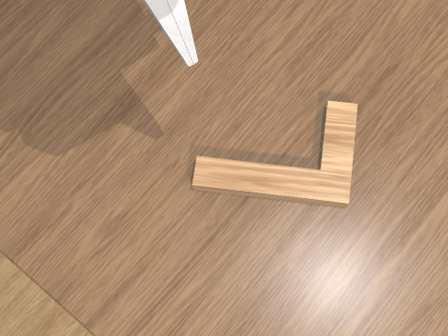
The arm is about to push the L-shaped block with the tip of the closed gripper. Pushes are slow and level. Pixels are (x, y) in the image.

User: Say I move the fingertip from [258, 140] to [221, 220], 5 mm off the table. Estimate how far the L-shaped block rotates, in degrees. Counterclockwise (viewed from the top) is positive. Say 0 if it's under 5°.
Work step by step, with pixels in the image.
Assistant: In the image, it goes mostly down.
The center of mass is at [293, 168].
The push's line passes left of the center of mass.
Pushing down, left of the center of mass, turns it counterclockwise.
Answer: 32
